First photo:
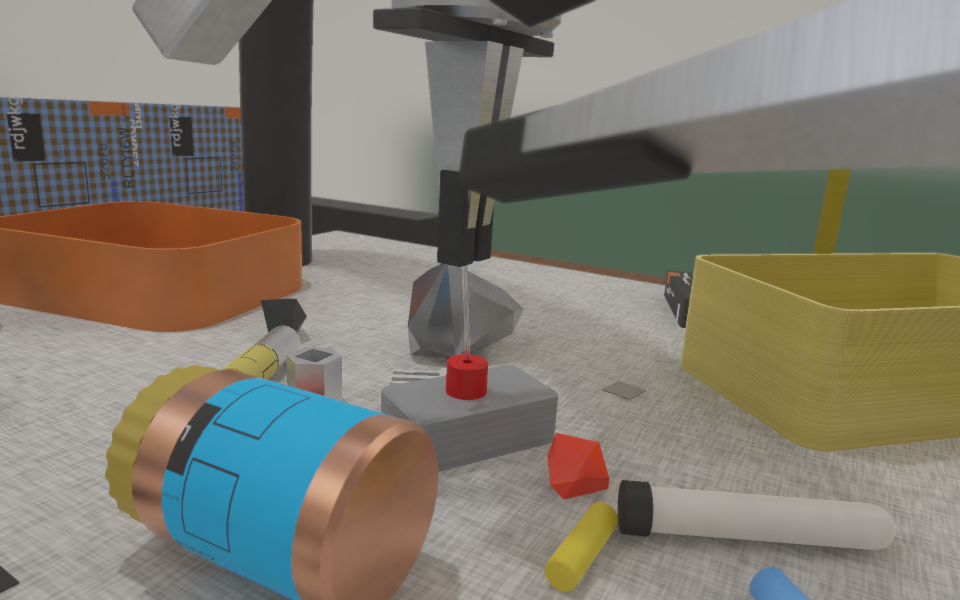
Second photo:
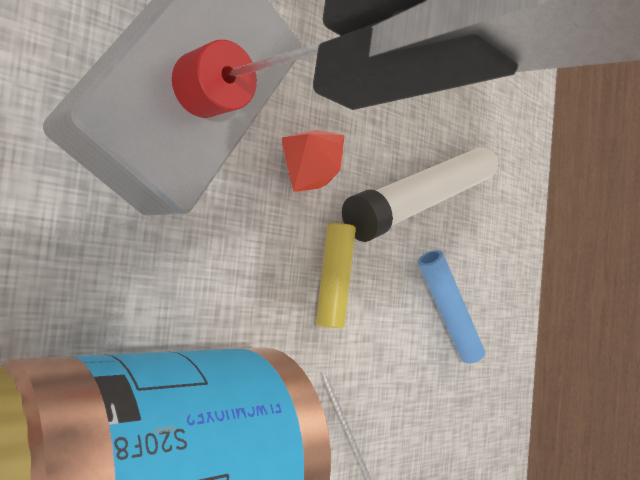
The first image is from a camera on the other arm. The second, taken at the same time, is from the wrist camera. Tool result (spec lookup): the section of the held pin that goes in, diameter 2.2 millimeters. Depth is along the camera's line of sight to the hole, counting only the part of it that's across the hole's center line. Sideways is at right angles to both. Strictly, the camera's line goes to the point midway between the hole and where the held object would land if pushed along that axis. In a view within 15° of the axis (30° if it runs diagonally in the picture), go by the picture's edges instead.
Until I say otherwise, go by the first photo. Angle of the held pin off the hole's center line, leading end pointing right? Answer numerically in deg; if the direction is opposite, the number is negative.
+4
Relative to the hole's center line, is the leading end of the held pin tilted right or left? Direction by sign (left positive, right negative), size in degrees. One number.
-4
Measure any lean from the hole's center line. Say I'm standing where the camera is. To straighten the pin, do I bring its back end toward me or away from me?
Away
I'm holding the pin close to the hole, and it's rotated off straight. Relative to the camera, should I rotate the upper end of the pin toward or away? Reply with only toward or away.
away
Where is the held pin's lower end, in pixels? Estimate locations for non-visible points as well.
(467, 360)
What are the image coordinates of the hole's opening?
(467, 361)
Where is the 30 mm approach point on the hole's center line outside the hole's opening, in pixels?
(471, 292)
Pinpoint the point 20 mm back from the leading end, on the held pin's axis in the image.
(466, 316)
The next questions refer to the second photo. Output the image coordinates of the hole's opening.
(229, 74)
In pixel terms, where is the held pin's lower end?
(229, 74)
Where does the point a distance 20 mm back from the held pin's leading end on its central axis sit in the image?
(272, 61)
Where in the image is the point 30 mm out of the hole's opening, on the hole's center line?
(304, 46)
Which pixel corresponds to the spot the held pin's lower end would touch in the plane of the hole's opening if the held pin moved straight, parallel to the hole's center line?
(229, 74)
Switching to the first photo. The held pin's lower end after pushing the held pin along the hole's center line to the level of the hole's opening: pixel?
(467, 361)
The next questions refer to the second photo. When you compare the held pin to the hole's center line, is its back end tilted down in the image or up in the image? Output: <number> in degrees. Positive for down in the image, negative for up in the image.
+2
